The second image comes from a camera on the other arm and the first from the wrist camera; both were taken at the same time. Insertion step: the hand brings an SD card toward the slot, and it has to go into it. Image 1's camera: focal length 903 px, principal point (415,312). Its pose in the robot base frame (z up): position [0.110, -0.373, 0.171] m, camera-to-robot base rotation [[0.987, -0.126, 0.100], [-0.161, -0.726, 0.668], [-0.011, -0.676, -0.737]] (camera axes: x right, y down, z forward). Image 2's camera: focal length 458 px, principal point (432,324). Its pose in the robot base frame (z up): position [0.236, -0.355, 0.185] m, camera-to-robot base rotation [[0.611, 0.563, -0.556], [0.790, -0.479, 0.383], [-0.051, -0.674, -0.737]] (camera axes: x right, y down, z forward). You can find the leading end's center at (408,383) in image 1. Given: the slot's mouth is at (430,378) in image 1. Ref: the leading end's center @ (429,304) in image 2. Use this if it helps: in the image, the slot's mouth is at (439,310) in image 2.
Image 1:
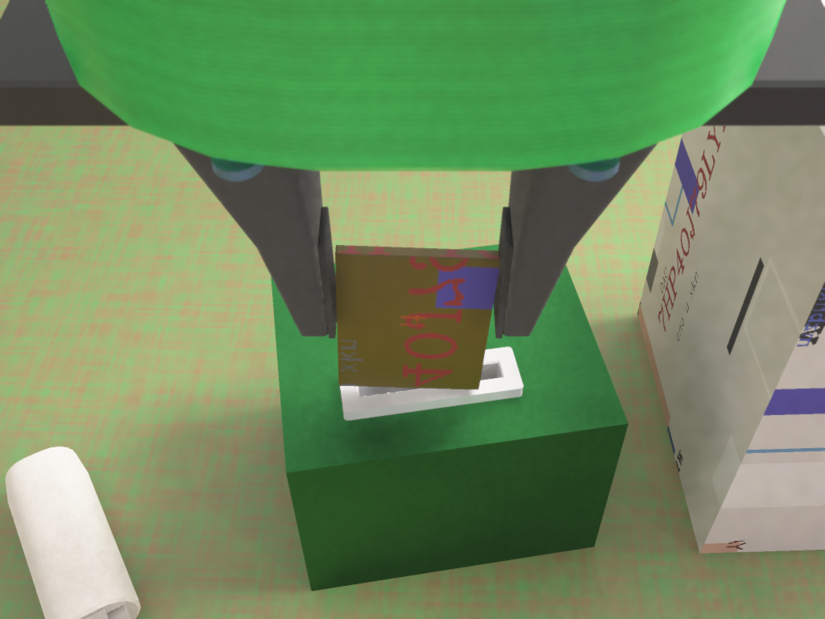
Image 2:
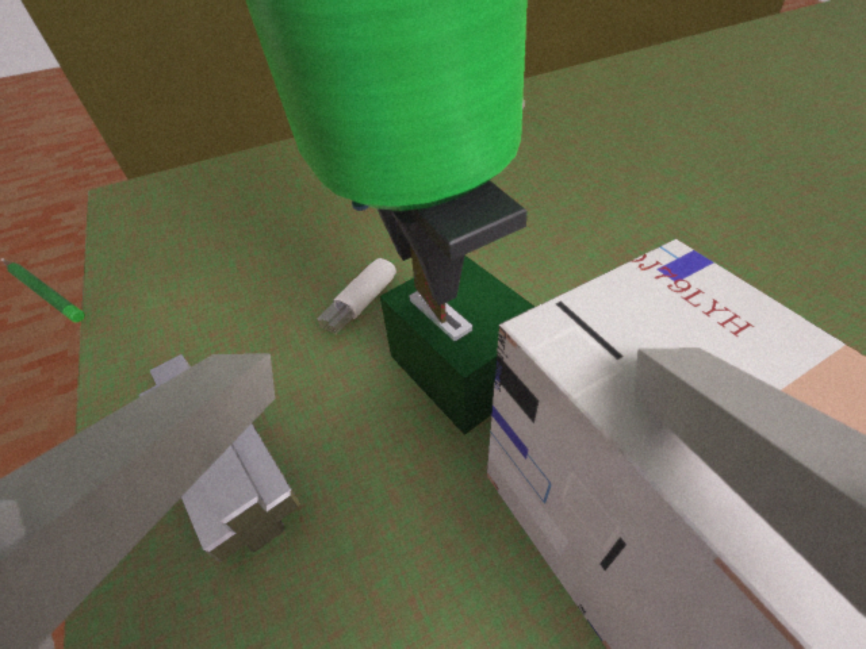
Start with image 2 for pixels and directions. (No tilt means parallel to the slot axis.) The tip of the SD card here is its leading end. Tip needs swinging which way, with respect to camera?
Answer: Toward the camera.
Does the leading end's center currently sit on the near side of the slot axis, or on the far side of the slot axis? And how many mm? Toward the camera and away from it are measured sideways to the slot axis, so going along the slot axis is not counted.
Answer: Far side, 2 mm
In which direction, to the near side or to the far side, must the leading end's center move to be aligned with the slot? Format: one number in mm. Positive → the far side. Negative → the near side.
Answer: -2
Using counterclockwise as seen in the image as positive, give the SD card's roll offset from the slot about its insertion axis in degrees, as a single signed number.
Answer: -9
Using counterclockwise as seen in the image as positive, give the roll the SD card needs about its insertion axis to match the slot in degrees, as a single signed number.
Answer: 9
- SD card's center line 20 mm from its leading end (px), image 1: (414,306)
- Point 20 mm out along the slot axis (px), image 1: (430,300)
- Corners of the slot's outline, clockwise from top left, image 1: (357,380), (498,361), (502,376), (359,395)
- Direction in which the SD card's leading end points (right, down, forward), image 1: [-0.05, 0.66, 0.75]
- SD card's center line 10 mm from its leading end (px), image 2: (428,288)
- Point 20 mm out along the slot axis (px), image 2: (437,274)
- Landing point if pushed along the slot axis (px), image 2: (430,307)
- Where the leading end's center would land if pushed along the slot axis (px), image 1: (409,390)
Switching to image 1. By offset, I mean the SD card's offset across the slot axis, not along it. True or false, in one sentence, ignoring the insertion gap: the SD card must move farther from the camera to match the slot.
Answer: True, it must move farther from the camera.
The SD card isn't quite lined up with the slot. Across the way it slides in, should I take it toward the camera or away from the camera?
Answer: away
